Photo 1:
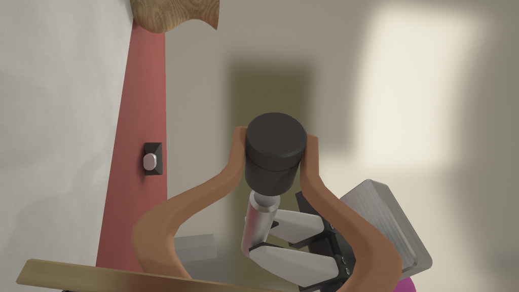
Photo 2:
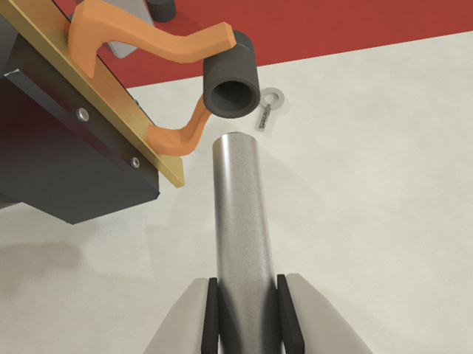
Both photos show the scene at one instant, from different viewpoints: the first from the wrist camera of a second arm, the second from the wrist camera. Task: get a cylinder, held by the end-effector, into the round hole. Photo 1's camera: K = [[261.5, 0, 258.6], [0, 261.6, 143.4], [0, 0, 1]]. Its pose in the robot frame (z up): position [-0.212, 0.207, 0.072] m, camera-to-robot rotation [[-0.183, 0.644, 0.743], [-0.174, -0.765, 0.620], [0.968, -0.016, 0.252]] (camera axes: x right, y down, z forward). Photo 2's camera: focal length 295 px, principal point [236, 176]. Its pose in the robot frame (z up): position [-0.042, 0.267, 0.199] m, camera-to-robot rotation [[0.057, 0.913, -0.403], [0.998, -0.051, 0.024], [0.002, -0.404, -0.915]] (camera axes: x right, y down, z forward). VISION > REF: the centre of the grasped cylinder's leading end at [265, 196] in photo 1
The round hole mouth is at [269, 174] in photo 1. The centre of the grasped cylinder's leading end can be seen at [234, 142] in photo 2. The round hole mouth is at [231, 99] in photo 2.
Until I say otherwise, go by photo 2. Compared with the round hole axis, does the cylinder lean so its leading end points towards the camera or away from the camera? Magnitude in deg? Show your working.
If it were straight, the cylinder would be seen about 53° from end-on
It's seen about 55° from end-on
Its tail end leans 55 - 53 = 2° away from the camera, so its leading end points towards the camera
=> 2° towards
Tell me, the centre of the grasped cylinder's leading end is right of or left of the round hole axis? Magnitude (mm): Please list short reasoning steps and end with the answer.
Leading end at [234, 142], round hole at [231, 99]
Gap along the axis ≈ 20.6 mm
Pushed straight in, it lands at [232, 99]
Its miss has a component of 0.1 px right
Scale that way ≈ 2.58 px/mm
Offset = 0.1 / 2.58 = 0.0 mm
=> 0.0 mm
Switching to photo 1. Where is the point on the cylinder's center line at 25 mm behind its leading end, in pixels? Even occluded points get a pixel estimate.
[260, 216]
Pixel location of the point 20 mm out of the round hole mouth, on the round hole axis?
[265, 195]
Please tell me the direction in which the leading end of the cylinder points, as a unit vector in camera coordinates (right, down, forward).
[0.11, -0.63, -0.77]
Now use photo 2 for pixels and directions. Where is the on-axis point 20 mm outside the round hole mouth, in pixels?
[234, 141]
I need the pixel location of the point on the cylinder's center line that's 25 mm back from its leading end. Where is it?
[240, 207]
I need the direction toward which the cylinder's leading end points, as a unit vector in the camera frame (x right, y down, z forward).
[-0.07, -0.88, 0.47]
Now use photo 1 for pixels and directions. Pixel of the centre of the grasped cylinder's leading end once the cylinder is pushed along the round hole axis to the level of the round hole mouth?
[269, 174]
